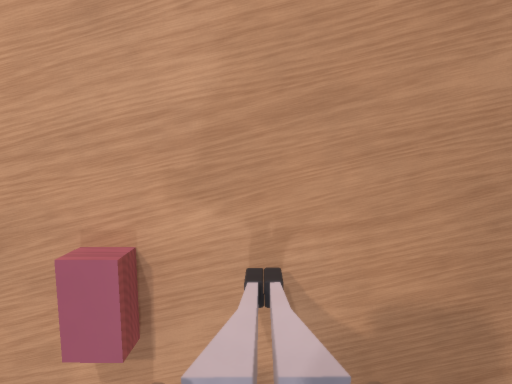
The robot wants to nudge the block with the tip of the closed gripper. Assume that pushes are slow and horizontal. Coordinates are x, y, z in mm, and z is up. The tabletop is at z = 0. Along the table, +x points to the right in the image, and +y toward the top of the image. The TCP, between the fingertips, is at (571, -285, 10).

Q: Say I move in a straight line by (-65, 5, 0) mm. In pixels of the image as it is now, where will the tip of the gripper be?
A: (112, 267)

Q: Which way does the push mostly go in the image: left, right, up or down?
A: left

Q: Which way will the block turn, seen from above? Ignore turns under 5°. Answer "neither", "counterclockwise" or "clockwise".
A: counterclockwise

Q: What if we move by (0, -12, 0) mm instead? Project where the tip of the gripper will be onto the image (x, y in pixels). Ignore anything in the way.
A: (263, 306)

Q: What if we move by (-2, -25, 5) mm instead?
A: (258, 341)
